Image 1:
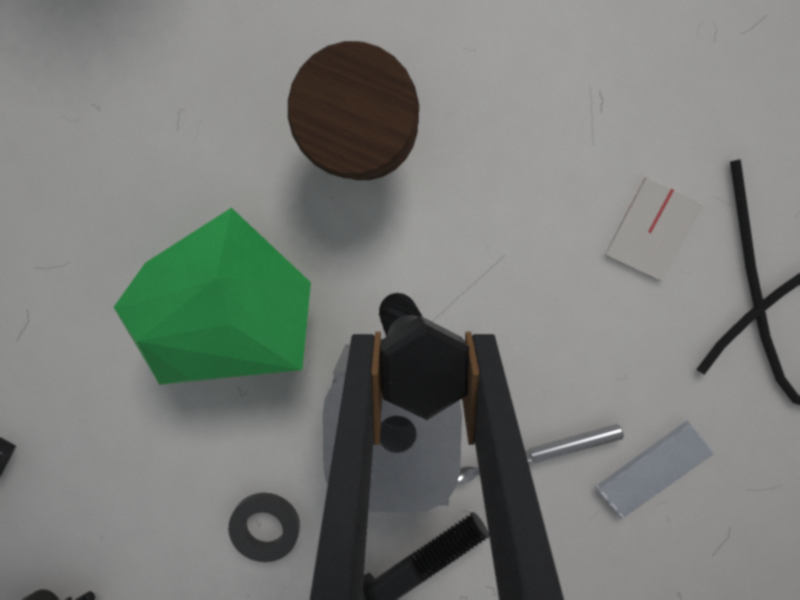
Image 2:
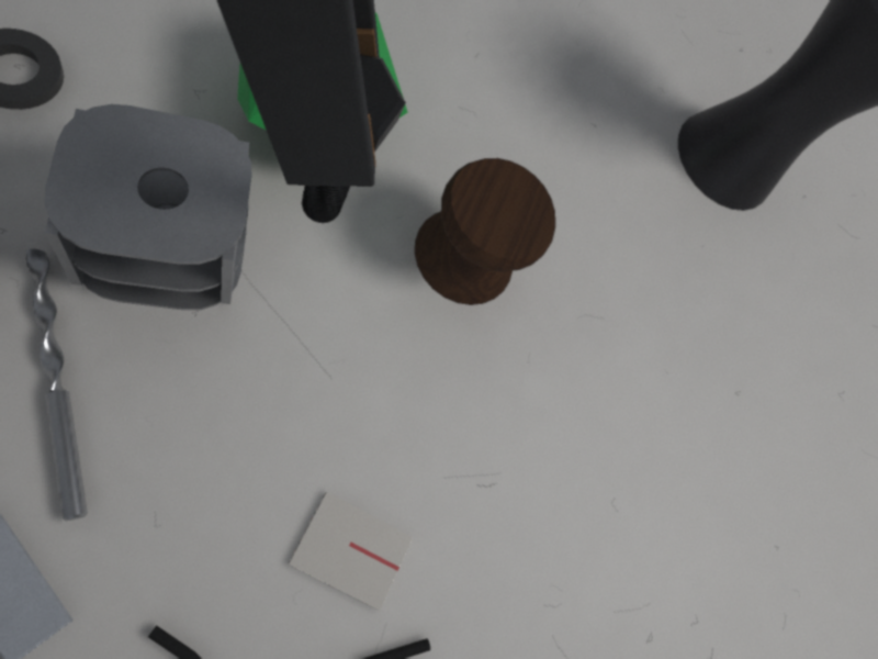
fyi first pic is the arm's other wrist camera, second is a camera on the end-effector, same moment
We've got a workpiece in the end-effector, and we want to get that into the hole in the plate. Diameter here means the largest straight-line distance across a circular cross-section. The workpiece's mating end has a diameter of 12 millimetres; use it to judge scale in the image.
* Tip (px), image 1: [397, 310]
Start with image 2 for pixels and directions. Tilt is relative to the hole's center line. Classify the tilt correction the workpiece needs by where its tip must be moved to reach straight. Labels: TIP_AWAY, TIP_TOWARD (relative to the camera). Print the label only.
TIP_TOWARD
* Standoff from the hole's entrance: 5.7 mm
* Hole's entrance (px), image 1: [396, 434]
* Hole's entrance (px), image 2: [163, 188]
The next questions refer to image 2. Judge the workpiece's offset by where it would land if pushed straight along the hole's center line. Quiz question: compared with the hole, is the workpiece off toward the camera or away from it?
Toward it
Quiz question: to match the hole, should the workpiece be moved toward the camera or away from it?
Away from it
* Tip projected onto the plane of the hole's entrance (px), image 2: [318, 214]
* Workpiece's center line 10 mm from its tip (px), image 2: [325, 191]
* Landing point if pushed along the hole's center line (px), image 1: [397, 306]
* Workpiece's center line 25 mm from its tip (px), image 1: [406, 330]
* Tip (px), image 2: [321, 205]
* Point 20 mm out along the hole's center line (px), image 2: [157, 148]
